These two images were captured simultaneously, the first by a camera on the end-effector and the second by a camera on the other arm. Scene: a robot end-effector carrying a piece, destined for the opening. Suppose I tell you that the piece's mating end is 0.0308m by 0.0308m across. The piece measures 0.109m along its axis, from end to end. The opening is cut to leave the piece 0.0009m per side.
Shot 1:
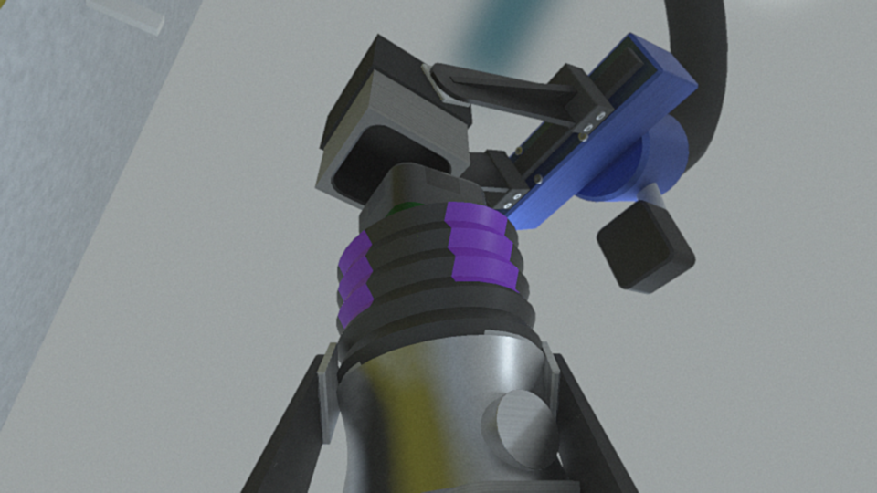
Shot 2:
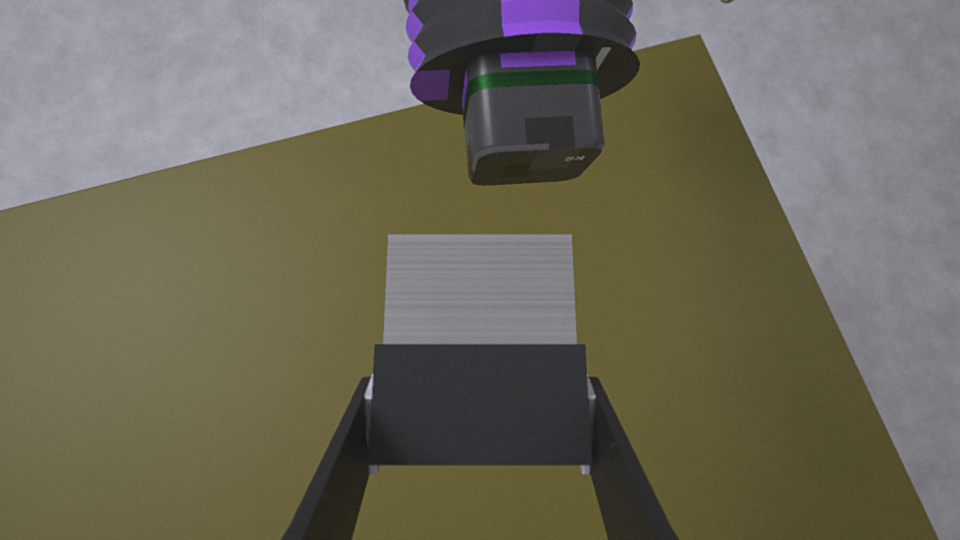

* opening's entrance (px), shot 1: x=390, y=176
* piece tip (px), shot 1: x=420, y=202
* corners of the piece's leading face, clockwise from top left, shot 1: x=398, y=157, x=486, y=186, x=437, y=238, x=356, y=218
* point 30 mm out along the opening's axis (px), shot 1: x=384, y=239
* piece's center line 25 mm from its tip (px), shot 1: x=427, y=273
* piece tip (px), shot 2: x=532, y=168
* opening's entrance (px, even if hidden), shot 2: x=480, y=261
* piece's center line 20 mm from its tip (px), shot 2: x=525, y=91
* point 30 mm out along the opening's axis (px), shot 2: x=480, y=150
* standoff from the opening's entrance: 22.9 mm
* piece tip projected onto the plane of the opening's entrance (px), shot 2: x=535, y=256
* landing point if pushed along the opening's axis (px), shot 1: x=421, y=156
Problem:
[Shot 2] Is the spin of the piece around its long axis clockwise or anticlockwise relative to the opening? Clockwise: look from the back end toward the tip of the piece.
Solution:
anticlockwise
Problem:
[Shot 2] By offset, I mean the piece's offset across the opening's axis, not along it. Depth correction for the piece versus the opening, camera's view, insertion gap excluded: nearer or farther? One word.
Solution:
farther
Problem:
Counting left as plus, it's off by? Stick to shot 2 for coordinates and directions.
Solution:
-13.3 mm
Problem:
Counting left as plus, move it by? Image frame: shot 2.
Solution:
13.3 mm
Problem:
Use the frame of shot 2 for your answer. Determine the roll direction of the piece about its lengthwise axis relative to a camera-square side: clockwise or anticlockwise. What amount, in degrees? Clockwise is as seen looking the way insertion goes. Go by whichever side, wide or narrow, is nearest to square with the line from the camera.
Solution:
12 degrees anticlockwise
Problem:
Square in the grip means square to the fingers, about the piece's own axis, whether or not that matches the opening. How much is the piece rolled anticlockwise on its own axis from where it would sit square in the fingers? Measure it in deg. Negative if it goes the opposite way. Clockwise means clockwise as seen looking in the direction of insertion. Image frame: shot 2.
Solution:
-30
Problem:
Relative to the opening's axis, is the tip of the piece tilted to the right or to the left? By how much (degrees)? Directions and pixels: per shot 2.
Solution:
4 degrees right
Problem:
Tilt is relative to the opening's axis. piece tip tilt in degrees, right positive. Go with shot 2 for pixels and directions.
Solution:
4
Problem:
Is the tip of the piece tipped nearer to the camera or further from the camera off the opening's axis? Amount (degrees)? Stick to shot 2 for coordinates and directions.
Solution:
10 degrees further
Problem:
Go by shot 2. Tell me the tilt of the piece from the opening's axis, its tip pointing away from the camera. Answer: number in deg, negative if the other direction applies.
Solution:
10
